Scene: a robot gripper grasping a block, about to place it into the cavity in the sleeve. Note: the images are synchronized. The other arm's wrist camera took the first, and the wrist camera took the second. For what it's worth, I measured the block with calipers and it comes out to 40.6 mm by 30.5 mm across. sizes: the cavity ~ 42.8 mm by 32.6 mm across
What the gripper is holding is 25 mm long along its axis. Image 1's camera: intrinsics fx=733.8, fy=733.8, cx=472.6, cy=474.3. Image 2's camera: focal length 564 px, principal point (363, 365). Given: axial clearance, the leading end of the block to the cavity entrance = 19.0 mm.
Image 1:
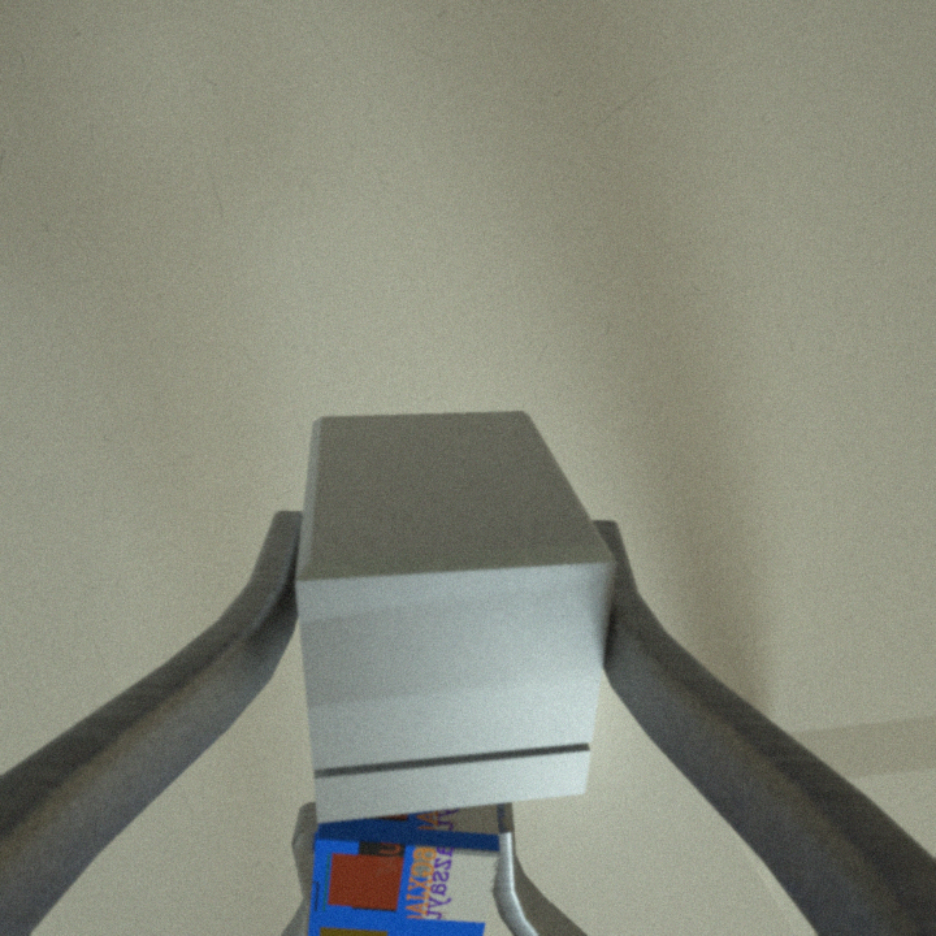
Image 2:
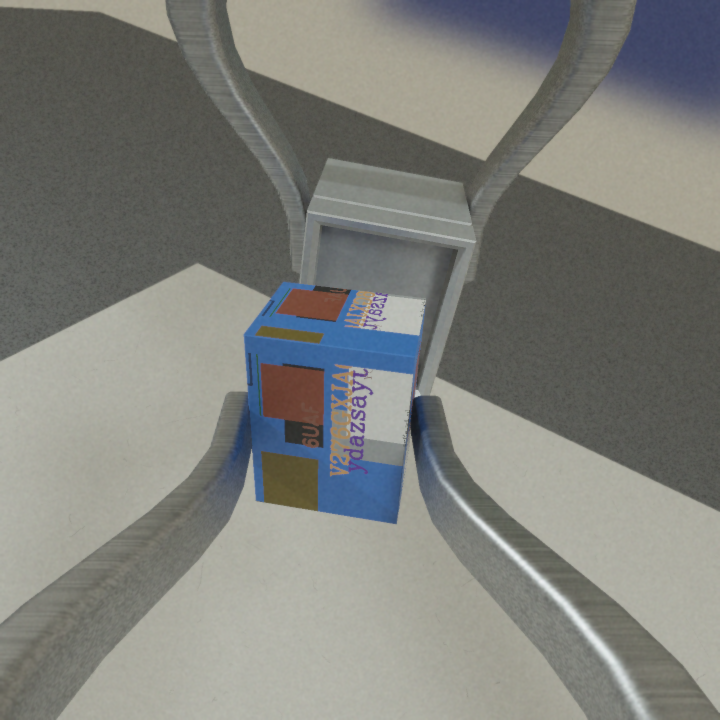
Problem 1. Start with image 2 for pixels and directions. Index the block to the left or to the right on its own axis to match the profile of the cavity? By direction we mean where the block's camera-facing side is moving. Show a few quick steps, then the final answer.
Across its leading end, its midline runs from (286, 362) to (416, 380)
Matched to the cavity, that would run from (286, 355) to (415, 387)
So it's rolled about 7° to the left
Answer: right
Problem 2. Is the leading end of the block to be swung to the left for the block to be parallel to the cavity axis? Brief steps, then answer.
Leading end at (350, 371)
20 mm back along its center line: (331, 423)
If it were straight, that would be at (342, 430)
The difference has a component of 11.7 px to the left
At about 5.02 px/mm, that's 11.7 / 5.02 = 2.3 mm
Its tail end leans asin(2.3 / 20) = 7° that way, so its leading end points to the right
Answer: yes
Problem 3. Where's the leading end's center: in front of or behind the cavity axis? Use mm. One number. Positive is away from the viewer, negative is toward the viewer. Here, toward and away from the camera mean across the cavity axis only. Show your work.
Image 2: leading end at (350, 371), cavity at (373, 318)
Image 1: leading end at (414, 756), cavity at (436, 691)
Let g be the gap along the axis, d the offset away from image 2's camera, and s the offset to the right in image 2
s ≈ -4.0 mm
In image 2 it looks 12.6 mm out along the axis: 0.52 g + 0.86 d + 0.02 s = 12.6
In image 1 it looks 11.9 mm out along the axis: 0.74 g - 0.68 d - 0.04 s = 11.9
Solving: g = 18.9 mm, d = 3.3 mm
Answer: 3.3
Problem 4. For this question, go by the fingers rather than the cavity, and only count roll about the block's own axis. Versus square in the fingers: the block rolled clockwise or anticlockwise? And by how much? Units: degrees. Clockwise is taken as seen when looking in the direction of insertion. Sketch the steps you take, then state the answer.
Across its leading end, its midline runs from (286, 362) to (416, 380)
Square in the fingers, that would run from (286, 362) to (416, 380)
So it's rolled about 0°
Answer: 0 degrees
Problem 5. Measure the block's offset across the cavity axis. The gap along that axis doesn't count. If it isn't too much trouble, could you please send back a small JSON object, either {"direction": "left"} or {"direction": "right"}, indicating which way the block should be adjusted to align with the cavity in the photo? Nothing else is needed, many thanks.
{"direction": "right"}
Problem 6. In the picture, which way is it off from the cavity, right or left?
left
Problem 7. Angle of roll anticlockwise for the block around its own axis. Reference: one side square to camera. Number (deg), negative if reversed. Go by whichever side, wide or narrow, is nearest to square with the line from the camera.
15
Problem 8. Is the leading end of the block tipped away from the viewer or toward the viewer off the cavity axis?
away
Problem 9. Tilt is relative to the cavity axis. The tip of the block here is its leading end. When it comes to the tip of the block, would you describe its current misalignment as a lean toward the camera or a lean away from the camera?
Away
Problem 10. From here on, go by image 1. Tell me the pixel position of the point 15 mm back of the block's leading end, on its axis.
(405, 815)
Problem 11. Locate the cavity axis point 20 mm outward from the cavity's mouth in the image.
(435, 772)
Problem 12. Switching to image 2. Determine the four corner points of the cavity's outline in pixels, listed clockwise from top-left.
(319, 227), (458, 252), (418, 393), (301, 373)
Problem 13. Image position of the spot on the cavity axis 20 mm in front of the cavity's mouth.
(369, 364)
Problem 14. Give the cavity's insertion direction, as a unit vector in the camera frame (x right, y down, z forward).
[0.06, -0.58, 0.81]
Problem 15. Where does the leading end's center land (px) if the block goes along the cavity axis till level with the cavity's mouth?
(356, 327)
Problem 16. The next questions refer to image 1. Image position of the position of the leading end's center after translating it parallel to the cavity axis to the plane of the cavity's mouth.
(413, 679)
